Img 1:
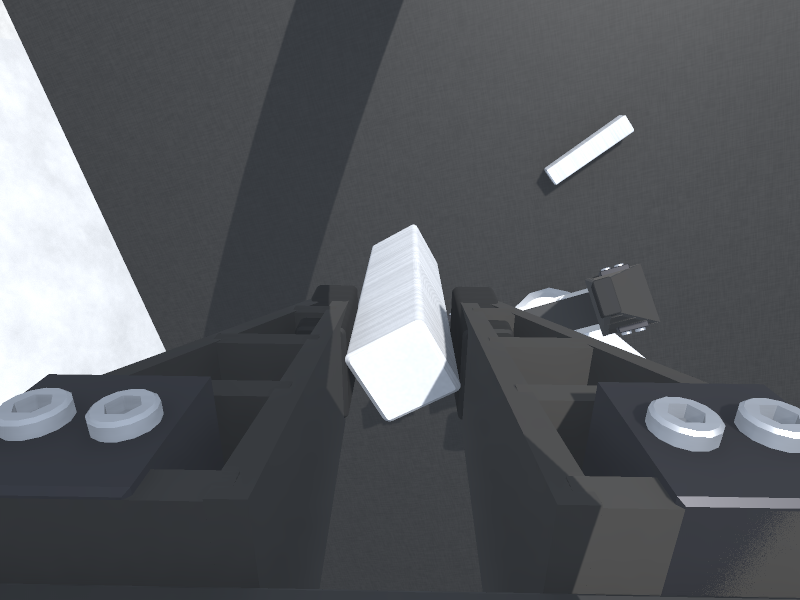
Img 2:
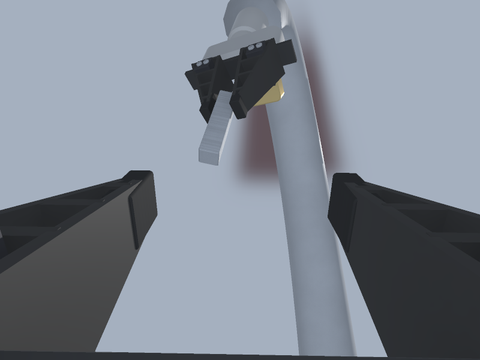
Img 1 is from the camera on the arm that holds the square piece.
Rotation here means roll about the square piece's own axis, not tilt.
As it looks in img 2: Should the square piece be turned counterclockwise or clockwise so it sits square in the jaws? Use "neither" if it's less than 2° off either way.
Counterclockwise
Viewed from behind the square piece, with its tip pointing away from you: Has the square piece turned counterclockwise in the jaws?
Yes
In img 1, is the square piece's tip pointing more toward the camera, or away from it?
Away
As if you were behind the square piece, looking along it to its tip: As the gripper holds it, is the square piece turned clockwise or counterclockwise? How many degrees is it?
Counterclockwise, 29°
